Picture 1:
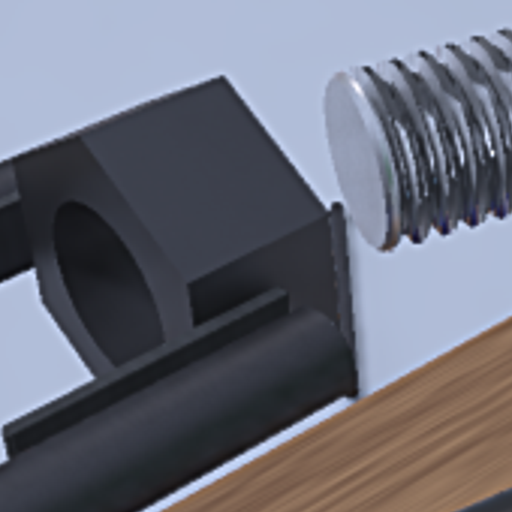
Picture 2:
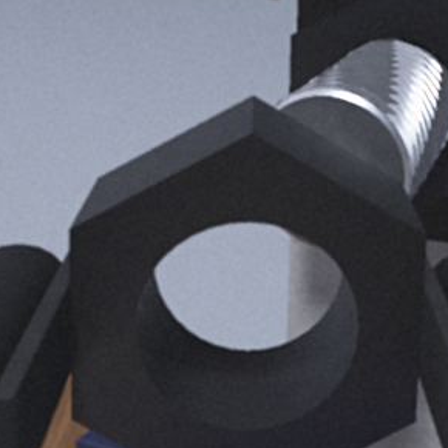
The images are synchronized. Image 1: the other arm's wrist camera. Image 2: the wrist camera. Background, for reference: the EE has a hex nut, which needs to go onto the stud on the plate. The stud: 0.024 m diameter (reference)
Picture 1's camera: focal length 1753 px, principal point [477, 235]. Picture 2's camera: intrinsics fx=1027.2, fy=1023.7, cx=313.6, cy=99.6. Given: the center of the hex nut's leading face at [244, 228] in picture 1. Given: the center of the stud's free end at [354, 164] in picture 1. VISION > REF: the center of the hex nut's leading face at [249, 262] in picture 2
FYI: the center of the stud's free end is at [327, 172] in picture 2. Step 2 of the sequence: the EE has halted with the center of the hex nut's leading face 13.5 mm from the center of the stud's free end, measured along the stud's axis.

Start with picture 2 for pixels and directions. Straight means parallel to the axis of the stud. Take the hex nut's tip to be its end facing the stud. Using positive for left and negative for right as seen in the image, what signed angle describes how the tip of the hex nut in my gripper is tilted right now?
19°
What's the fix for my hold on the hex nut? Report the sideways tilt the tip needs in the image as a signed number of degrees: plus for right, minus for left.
19°
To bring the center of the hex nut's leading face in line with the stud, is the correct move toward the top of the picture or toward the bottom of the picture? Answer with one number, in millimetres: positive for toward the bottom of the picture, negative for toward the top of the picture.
-8.8
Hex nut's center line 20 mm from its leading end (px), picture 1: [110, 292]
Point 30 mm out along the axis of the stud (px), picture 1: [118, 228]
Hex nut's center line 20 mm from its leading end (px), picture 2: [247, 327]
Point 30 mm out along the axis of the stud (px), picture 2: [255, 246]
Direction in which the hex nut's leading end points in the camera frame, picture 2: [-0.05, -0.20, 0.98]
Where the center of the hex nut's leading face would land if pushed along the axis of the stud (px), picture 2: [281, 228]
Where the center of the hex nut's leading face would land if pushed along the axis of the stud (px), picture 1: [344, 200]
